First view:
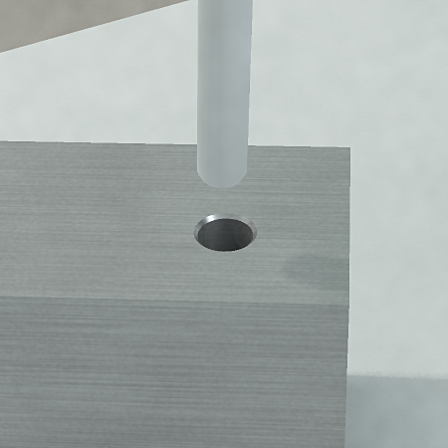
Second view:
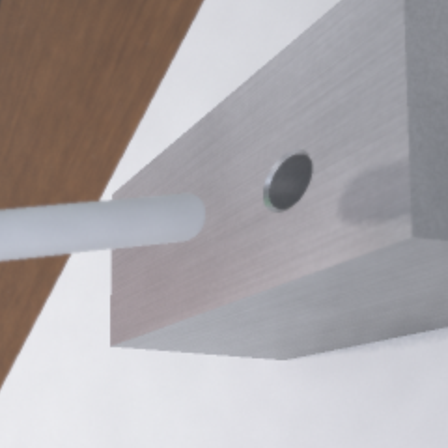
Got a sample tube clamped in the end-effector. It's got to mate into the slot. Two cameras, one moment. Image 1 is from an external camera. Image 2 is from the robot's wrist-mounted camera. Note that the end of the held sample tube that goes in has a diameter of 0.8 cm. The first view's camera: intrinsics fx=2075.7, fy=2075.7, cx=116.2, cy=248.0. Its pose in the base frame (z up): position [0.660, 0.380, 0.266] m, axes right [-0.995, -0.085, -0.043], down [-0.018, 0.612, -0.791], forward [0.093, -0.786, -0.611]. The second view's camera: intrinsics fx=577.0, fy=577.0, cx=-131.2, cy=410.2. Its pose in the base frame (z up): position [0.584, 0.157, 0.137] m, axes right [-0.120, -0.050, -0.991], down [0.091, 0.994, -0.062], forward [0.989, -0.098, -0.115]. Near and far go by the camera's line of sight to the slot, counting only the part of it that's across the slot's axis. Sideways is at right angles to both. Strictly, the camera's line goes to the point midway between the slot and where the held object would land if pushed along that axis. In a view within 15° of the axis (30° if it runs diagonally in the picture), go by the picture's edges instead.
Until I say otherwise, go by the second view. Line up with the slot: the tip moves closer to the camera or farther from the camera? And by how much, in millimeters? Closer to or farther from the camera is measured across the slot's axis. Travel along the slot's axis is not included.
farther, 4 mm
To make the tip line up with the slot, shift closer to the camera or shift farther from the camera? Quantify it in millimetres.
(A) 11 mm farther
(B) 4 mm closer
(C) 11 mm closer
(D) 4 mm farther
D
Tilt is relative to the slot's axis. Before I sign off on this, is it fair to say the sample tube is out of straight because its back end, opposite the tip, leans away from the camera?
No
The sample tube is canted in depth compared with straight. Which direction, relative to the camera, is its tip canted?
Away from the camera
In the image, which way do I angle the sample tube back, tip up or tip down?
Tip down
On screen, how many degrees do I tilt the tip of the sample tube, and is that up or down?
9.4°, down
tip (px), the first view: (221, 171)
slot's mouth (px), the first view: (225, 232)
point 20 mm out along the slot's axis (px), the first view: (224, 134)
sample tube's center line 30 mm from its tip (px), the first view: (224, 35)
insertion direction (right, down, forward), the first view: [0.04, 0.79, 0.61]
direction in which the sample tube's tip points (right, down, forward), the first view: [0.02, 0.65, 0.76]
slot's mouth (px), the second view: (286, 181)
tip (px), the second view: (190, 217)
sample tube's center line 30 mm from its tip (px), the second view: (30, 232)
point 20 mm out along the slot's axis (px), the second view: (183, 169)
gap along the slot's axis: 19 mm
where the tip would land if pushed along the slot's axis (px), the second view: (287, 227)
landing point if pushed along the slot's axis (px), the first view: (223, 263)
